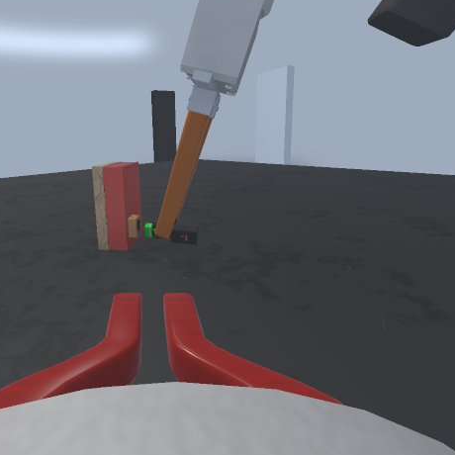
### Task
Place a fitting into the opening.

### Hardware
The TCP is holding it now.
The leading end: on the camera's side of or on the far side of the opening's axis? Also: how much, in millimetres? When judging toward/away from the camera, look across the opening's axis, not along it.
Hard to tell from this view: somewhere between 3 mm to the camera's side and 9 mm to the far side. I'd look again from closer, or from another side.

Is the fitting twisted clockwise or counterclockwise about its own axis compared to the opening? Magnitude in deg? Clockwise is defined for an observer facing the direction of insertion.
Unclear from this view: somewhere between 2° counterclockwise and 36° counterclockwise. I'd look again from closer, or from another side.

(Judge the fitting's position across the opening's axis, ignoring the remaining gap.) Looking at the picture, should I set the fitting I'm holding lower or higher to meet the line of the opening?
higher

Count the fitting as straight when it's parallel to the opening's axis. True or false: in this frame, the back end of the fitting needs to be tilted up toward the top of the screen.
True

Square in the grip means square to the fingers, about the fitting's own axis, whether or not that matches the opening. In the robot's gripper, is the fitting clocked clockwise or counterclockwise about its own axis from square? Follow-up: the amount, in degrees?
Unclear from this view: somewhere between 5° clockwise and 29° counterclockwise. A closer look or another angle would help.
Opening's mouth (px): (138, 226)
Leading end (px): (146, 229)
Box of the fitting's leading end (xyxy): [144, 223, 147, 236]
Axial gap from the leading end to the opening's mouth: 7 mm
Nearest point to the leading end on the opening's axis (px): (146, 226)
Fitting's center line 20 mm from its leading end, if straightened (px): (167, 230)
